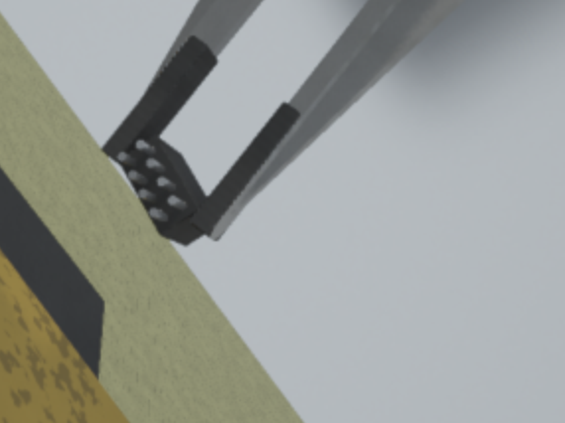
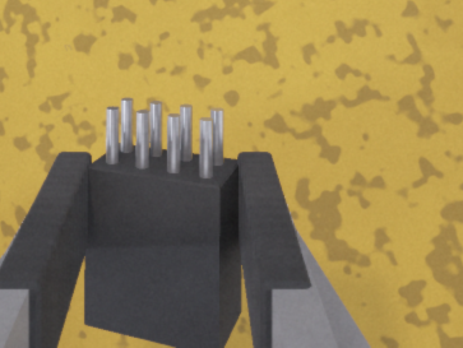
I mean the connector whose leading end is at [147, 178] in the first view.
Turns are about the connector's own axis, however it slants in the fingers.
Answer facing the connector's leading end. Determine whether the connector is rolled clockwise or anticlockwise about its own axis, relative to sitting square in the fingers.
clockwise
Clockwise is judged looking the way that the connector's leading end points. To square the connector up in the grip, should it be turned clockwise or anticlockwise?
clockwise
